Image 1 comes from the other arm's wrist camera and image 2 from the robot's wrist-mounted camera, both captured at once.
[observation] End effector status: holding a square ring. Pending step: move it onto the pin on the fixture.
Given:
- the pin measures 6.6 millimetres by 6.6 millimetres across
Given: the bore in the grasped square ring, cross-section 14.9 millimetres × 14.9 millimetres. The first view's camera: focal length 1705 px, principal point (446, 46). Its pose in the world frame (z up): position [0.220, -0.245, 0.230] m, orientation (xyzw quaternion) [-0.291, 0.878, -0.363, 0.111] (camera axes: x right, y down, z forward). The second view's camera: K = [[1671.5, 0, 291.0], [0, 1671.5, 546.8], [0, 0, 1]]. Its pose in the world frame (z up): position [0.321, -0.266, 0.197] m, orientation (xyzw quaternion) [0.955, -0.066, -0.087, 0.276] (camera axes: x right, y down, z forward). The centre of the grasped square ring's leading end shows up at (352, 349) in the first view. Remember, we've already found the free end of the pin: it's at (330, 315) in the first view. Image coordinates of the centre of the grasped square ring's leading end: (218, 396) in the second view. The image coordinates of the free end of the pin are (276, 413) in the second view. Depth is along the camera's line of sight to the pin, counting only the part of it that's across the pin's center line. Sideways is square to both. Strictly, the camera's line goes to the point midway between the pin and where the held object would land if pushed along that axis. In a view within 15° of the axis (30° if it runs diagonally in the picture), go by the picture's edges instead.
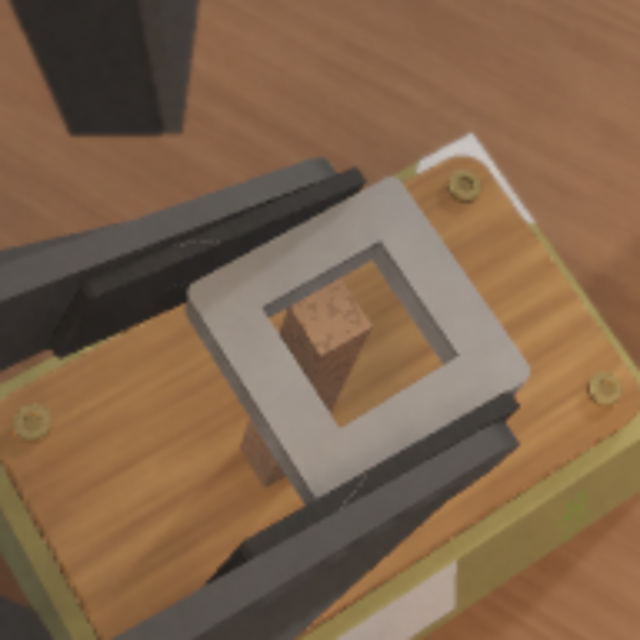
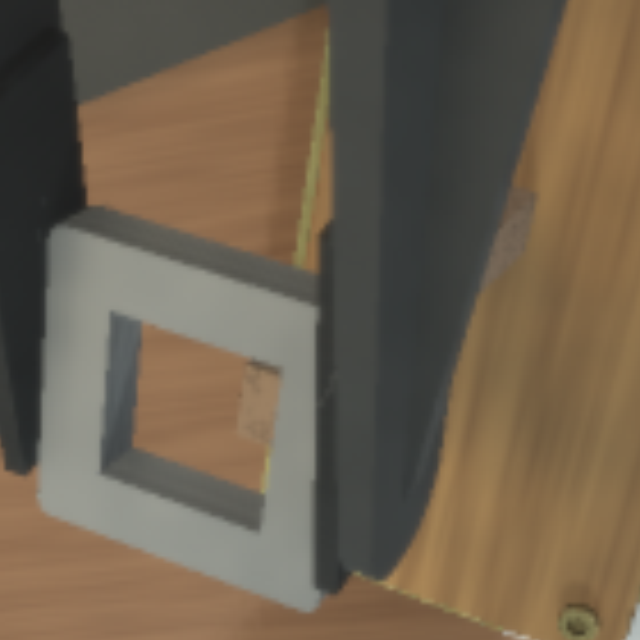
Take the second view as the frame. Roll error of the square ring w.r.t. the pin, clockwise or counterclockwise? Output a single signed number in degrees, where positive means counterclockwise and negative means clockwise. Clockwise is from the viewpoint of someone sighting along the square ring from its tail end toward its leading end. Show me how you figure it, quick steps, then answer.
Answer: Across its leading end, its midline runs from (78, 348) to (367, 447)
Matched to the pin, that would run from (79, 347) to (366, 449)
So it's rolled about 1° counterclockwise
=> 1

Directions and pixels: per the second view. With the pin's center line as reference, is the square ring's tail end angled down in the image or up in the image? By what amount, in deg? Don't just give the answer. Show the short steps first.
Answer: Leading end at (218, 396)
10 mm back along its center line: (158, 447)
If it were straight, that would be at (157, 446)
The difference has a component of 1.4 px down in the image
At about 13.1 px/mm, that's 1.4 / 13.1 = 0.1 mm
Its tail end leans asin(0.1 / 10) = 1° that way, so its leading end points up in the image
=> 1° down

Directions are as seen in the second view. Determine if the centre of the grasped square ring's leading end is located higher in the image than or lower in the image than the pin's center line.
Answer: higher

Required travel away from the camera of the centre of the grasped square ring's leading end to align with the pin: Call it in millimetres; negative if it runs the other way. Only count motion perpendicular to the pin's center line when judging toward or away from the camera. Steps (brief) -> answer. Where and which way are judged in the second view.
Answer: The second view: leading end at (218, 396), pin at (276, 413)
The first view: leading end at (352, 349), pin at (330, 315)
Let g be the gap along the axis, d the offset away from the second view's camera, and s the offset downward in the second view
s ≈ -4.0 mm
In the second view it looks 2.6 mm out along the axis: 0.59 g + 0.81 d + 0.02 s = 2.6
In the first view it looks 3.5 mm across the axis (right is positive): 0.95 d - 0.3 s = 3.5
Solving: g = 1.2 mm, d = 2.4 mm
=> -2.4

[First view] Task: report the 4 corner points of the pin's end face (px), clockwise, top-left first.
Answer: (288, 305), (340, 276), (372, 326), (321, 356)

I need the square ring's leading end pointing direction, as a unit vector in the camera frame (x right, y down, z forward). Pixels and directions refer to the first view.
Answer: [-0.20, 0.49, 0.85]

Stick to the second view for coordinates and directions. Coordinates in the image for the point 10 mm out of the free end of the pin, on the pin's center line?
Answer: (218, 464)

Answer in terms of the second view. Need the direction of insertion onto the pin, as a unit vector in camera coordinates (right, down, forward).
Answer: [0.44, -0.45, 0.78]

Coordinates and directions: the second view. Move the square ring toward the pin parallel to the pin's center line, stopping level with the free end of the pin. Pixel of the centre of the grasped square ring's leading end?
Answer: (226, 390)

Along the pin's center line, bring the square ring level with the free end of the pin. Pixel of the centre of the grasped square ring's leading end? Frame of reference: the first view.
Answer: (350, 353)
